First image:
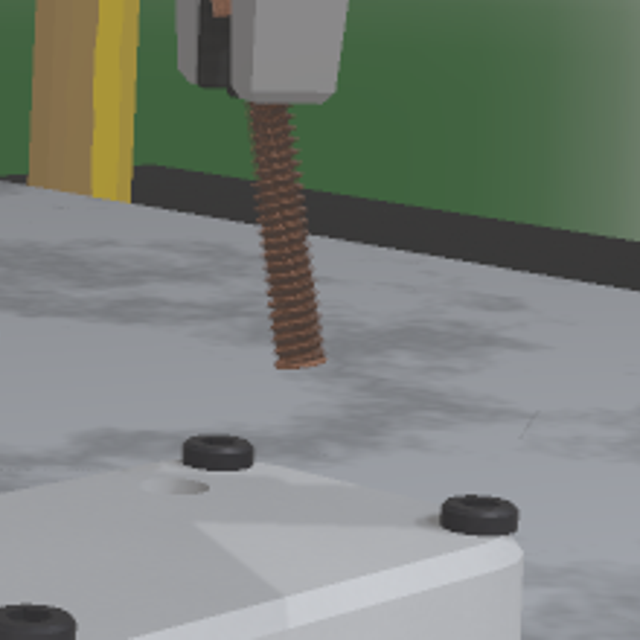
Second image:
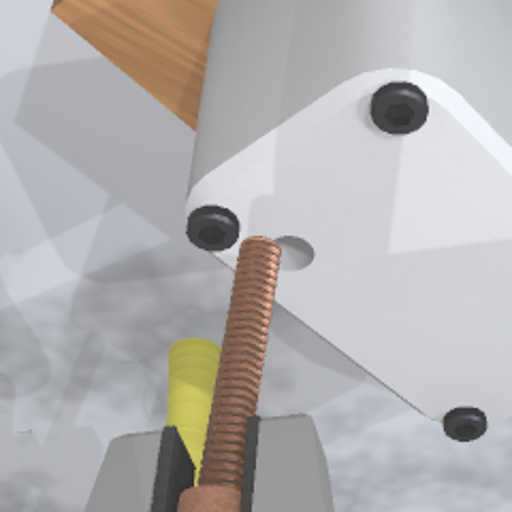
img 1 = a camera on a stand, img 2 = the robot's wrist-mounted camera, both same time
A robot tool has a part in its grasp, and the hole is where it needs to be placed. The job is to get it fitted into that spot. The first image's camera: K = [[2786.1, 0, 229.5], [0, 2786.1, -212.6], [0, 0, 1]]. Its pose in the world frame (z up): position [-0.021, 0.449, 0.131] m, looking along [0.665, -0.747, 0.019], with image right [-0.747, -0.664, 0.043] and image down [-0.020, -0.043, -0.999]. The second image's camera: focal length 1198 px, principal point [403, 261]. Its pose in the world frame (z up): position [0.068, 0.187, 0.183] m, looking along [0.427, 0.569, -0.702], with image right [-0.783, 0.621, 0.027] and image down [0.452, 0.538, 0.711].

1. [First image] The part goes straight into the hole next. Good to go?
Not yet. Swing the part's back end 10 deg to the right and 4 deg toward the viewer, pivoting on its tip. Move the part 11 mm to the left and 4 mm toward the viewer. Then slide it straight in.
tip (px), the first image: [301, 365]
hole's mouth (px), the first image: [173, 486]
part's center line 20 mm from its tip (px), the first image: [272, 143]
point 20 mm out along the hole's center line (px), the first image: [183, 260]
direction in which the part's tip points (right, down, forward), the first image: [0.13, 0.99, -0.08]
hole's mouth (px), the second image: [289, 253]
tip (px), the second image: [260, 247]
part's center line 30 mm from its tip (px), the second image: [221, 483]
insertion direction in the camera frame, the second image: [-0.03, -0.71, 0.70]
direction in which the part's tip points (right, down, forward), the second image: [0.06, -0.81, 0.58]
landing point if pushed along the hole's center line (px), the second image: [265, 187]
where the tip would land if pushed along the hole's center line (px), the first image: [296, 481]
